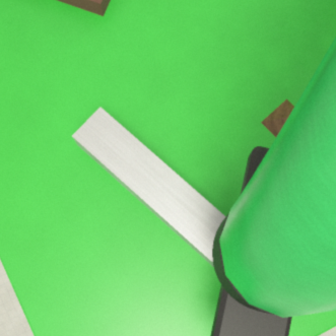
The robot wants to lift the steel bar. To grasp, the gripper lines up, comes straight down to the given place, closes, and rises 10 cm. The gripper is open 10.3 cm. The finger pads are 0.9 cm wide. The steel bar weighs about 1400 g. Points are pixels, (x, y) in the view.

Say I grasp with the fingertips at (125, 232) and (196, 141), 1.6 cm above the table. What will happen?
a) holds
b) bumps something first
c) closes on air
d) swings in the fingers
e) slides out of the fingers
a
